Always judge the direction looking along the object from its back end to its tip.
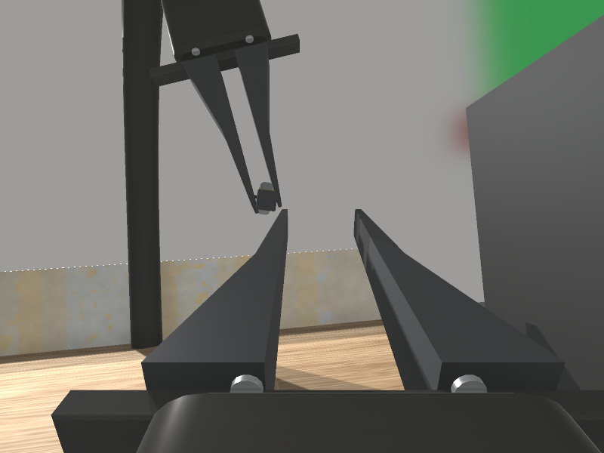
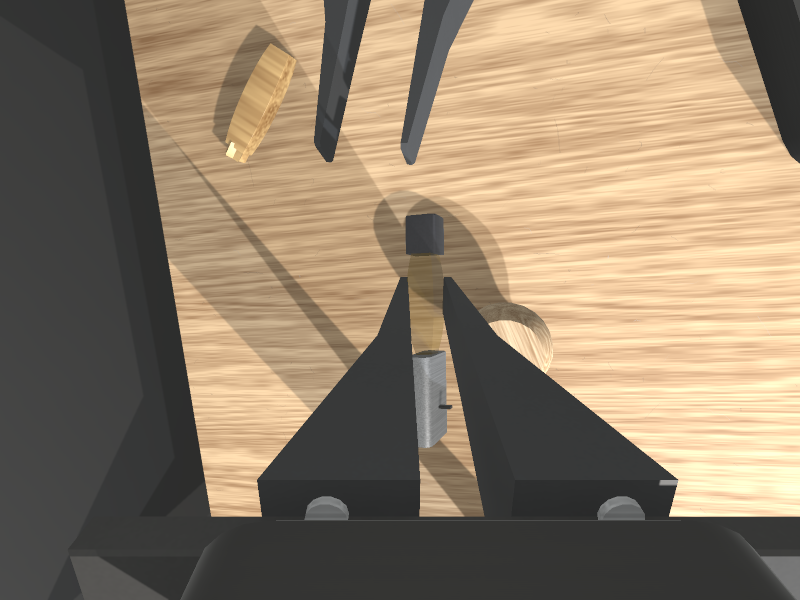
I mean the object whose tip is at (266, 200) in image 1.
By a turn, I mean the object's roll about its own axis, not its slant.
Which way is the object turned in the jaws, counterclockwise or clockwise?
counterclockwise

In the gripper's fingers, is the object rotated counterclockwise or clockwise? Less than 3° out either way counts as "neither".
counterclockwise
